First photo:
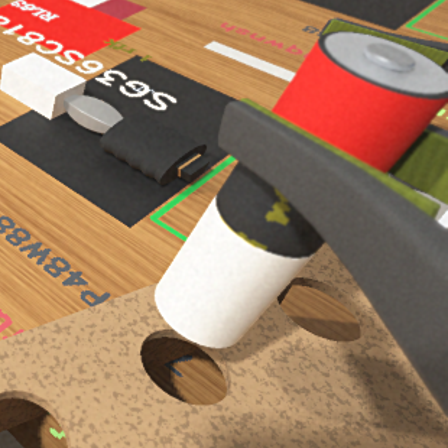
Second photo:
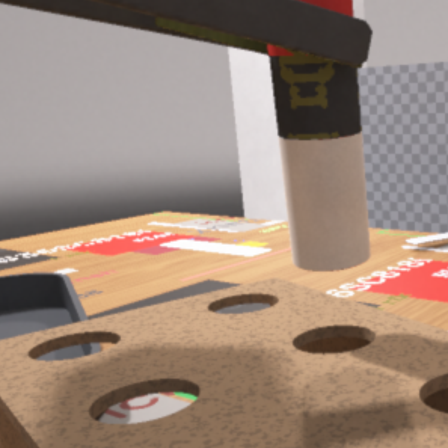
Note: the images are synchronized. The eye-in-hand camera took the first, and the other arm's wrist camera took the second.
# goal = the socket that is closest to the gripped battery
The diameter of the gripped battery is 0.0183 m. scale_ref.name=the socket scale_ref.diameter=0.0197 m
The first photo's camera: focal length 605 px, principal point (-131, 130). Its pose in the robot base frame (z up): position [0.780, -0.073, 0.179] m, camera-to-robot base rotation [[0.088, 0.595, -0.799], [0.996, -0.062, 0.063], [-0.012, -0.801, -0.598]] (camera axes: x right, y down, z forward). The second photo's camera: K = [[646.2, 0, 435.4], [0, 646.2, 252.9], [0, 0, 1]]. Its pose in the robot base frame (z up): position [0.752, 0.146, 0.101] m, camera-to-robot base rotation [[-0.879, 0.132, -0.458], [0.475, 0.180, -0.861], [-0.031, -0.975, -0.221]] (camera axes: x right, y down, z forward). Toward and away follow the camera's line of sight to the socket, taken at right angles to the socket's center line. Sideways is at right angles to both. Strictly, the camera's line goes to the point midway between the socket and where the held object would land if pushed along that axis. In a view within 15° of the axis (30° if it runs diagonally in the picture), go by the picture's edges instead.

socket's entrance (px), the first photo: (184, 365)
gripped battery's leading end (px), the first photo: (197, 310)
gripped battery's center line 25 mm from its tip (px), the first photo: (254, 235)
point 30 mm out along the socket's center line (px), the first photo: (228, 282)
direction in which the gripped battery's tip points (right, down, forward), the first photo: [-0.09, 0.77, 0.63]
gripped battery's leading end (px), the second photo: (332, 258)
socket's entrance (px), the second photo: (334, 338)
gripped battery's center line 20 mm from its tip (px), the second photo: (324, 175)
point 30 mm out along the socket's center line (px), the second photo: (325, 214)
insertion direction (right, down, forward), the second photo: [0.03, 0.97, 0.22]
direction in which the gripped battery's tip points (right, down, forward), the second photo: [0.03, 0.94, 0.33]
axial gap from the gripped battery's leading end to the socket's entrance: 18.9 mm
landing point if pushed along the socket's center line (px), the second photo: (337, 334)
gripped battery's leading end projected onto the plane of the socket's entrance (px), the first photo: (172, 360)
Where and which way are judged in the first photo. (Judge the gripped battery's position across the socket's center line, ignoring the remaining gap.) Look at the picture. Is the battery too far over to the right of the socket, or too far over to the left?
left
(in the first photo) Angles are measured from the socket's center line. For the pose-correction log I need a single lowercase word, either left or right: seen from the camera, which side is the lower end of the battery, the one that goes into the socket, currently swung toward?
left
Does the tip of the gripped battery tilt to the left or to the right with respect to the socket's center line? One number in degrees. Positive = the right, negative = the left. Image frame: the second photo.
1
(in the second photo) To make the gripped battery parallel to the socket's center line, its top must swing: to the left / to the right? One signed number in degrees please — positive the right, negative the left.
1
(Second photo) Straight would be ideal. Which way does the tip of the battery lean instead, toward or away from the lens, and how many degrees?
Away from the lens, 7°
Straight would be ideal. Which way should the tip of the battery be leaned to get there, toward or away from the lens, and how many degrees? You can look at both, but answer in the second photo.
Toward the lens, 7°
